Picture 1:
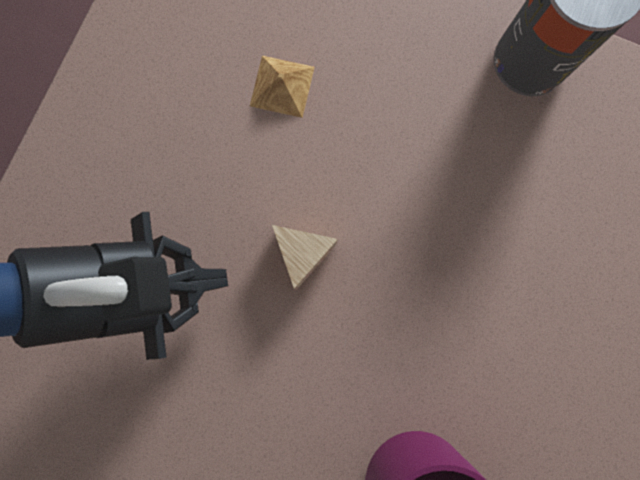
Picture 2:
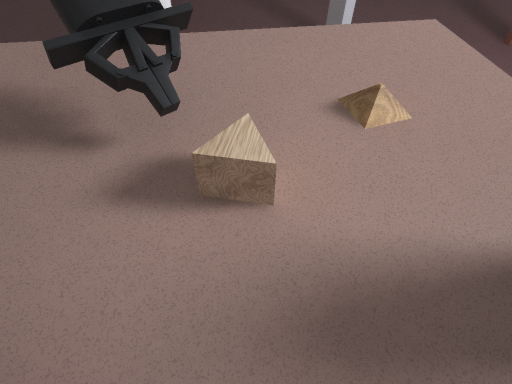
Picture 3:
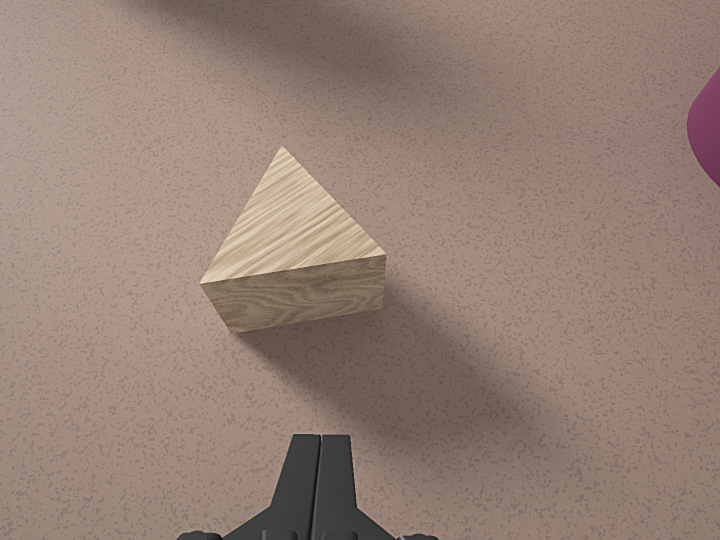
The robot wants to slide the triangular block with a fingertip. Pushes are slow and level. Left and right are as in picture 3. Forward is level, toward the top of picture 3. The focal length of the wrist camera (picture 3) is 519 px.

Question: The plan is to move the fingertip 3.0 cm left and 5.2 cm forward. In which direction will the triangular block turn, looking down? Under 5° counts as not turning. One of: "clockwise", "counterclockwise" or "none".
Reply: clockwise

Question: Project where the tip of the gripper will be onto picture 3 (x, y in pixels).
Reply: (223, 269)

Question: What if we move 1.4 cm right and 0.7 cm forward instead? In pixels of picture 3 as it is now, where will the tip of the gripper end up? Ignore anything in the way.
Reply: (381, 430)

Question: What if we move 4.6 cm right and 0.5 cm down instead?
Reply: (506, 462)

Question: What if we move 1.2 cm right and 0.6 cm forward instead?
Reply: (370, 433)

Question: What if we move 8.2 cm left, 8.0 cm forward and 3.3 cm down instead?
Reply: (115, 242)

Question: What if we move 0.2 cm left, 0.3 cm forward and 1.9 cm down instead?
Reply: (320, 458)

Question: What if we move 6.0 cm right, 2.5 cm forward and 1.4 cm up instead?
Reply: (571, 341)
